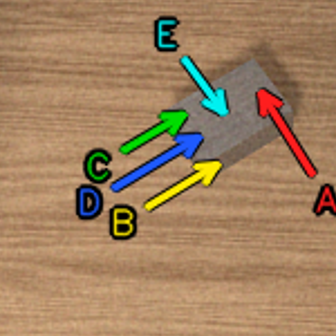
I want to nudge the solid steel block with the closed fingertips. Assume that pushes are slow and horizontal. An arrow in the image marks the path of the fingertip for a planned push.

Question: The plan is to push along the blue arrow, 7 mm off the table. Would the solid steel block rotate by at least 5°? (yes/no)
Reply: no

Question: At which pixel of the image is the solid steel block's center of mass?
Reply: [229, 119]
